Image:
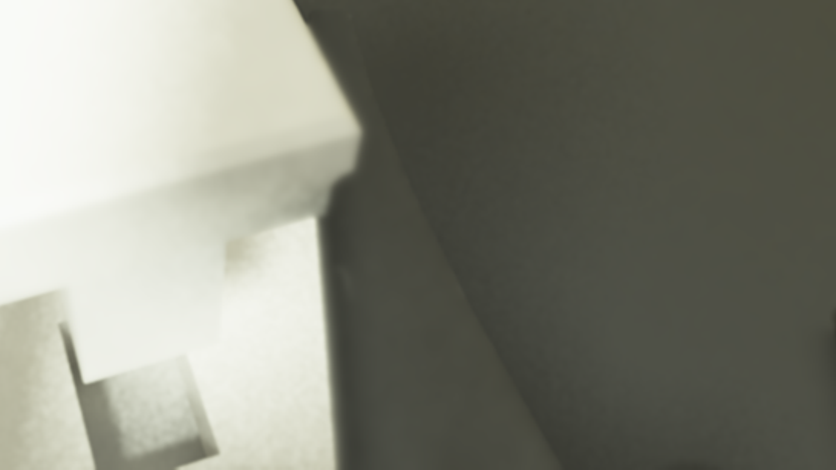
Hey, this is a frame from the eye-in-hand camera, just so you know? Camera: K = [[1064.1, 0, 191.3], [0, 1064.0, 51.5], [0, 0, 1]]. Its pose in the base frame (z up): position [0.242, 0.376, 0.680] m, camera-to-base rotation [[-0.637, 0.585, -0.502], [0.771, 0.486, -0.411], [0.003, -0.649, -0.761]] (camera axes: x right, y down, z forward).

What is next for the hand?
It's lined up and straight, so push it straight in.

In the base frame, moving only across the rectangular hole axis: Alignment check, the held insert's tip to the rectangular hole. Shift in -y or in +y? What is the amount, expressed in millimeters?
0 mm

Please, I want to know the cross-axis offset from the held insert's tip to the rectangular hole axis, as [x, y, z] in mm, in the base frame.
[-0.1, 0.1, 0.0]

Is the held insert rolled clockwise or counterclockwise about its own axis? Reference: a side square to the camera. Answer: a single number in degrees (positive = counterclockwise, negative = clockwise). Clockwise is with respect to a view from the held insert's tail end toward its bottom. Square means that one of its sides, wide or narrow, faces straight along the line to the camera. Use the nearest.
+11

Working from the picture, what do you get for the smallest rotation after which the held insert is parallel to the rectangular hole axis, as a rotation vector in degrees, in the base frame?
[0, 0, 0]

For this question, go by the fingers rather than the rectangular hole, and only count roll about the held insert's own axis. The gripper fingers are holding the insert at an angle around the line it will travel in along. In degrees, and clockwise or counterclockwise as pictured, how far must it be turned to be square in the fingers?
18 degrees, clockwise

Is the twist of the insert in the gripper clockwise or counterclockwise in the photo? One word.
counterclockwise
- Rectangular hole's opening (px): (135, 386)
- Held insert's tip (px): (123, 269)
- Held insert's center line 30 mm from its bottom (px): (107, 71)
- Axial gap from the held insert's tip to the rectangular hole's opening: 27 mm
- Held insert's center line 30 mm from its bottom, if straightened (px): (105, 72)
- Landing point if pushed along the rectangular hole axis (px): (134, 385)
